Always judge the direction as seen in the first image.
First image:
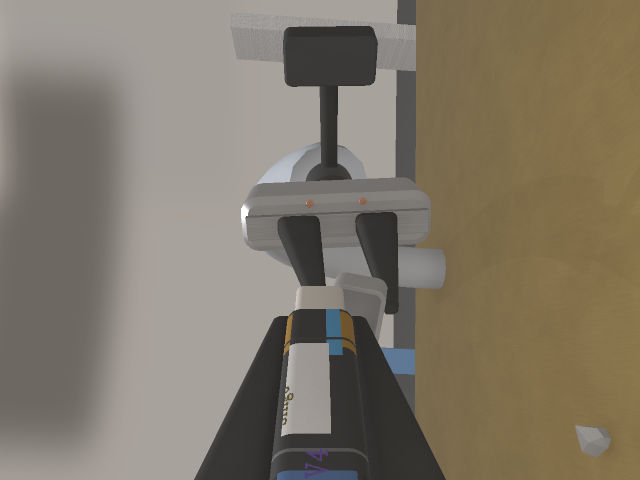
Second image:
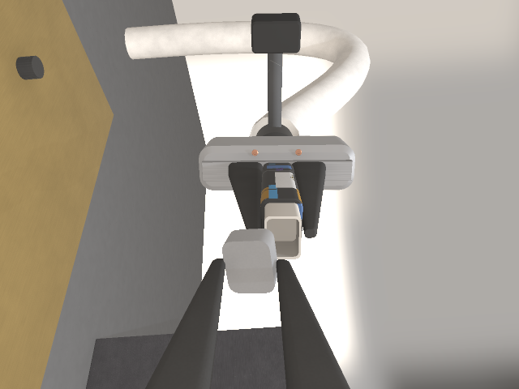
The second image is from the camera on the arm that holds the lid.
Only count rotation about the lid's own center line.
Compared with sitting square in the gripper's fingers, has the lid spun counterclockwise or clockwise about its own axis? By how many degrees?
Clockwise, 9°
